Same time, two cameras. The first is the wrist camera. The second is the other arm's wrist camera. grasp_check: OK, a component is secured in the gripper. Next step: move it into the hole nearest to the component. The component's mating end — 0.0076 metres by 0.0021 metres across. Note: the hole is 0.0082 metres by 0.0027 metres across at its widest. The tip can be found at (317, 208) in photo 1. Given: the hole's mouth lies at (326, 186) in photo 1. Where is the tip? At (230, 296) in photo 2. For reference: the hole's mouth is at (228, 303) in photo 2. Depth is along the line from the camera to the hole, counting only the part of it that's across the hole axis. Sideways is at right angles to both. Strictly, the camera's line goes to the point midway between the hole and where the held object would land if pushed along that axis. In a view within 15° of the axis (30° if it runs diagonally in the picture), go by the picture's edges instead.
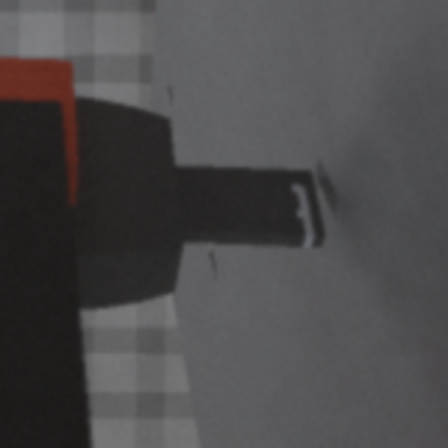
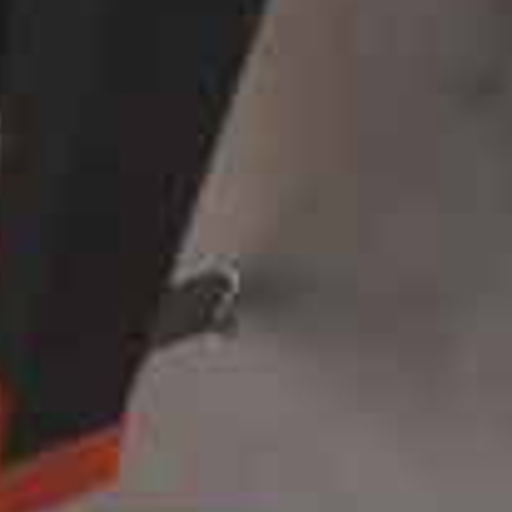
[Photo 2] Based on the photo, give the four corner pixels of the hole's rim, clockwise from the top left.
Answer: (221, 265), (239, 272), (234, 342), (217, 334)
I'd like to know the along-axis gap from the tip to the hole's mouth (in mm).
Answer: 1 mm
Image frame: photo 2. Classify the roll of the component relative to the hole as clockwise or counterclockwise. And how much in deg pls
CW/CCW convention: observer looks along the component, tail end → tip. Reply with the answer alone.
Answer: Clockwise, 25 deg
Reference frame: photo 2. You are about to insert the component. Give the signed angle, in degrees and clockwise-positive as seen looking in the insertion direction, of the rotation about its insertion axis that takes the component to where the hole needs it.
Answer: -25°
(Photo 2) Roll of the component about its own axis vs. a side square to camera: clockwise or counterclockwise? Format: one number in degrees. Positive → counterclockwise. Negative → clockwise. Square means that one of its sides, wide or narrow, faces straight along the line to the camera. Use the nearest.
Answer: 34
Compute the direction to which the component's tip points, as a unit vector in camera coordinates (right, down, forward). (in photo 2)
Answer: [0.72, -0.24, 0.65]
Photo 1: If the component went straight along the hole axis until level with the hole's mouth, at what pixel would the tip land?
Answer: (329, 208)
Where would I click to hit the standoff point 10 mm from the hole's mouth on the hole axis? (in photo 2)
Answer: (160, 326)
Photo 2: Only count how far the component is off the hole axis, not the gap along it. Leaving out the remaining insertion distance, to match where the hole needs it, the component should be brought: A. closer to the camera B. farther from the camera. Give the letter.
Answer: B
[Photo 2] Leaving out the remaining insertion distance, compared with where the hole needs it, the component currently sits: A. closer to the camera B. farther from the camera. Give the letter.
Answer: A
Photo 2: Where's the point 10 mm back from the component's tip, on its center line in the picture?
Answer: (161, 318)
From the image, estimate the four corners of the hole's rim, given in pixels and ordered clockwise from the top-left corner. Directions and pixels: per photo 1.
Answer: (318, 154), (338, 196), (336, 221), (316, 177)
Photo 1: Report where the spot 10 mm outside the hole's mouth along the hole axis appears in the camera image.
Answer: (232, 183)
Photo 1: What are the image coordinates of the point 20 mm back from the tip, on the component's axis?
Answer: (126, 200)
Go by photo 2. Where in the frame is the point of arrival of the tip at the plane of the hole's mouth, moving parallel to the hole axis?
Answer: (238, 293)
